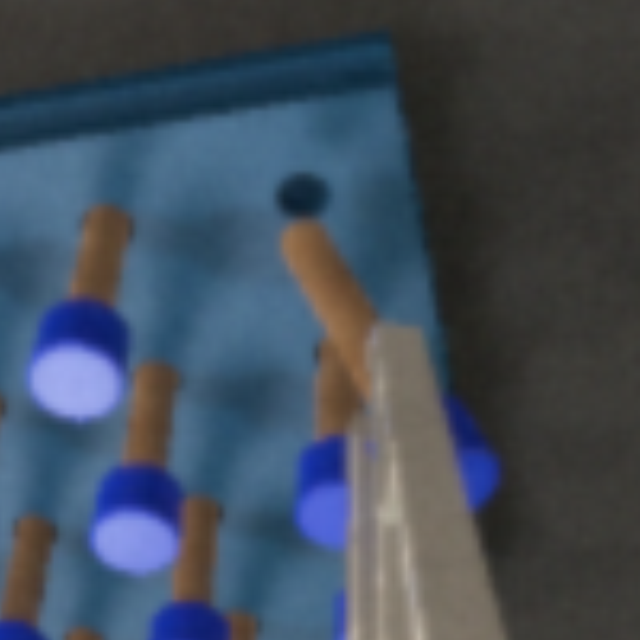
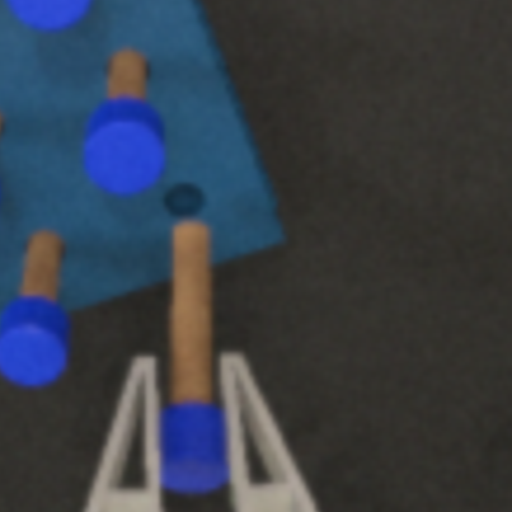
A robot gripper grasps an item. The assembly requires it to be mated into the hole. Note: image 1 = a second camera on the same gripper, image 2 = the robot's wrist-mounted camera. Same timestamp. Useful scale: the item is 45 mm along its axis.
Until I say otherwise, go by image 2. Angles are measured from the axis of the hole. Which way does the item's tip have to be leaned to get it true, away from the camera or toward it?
Away
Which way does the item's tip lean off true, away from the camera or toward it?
Toward
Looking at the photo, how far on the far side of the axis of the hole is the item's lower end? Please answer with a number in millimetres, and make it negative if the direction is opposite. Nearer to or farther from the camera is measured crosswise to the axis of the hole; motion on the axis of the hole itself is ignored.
0
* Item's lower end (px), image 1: (301, 237)
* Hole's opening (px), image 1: (303, 197)
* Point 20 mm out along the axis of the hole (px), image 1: (301, 286)
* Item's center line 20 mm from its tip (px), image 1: (362, 340)
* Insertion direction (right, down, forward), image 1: [-0.02, -0.56, 0.83]
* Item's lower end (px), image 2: (191, 231)
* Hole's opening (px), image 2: (184, 201)
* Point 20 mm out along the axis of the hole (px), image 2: (187, 262)
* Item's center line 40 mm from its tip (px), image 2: (191, 446)
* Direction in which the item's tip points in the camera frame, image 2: [0.01, -0.81, 0.59]
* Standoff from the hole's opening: 11 mm
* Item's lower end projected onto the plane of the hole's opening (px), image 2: (189, 200)
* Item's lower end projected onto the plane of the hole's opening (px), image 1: (303, 191)
